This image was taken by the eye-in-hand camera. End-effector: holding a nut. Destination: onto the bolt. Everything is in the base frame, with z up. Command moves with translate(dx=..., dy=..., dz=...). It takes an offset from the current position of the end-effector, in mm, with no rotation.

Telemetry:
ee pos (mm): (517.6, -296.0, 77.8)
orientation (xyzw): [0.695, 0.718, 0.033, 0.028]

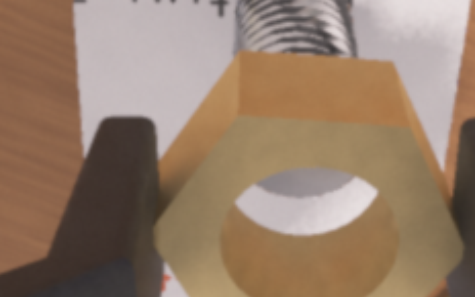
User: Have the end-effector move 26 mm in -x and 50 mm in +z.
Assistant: translate(dx=-26.0, dy=0.0, dz=50.0)
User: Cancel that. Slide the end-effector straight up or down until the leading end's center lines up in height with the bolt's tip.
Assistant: translate(dx=0.0, dy=0.0, dz=-10.5)
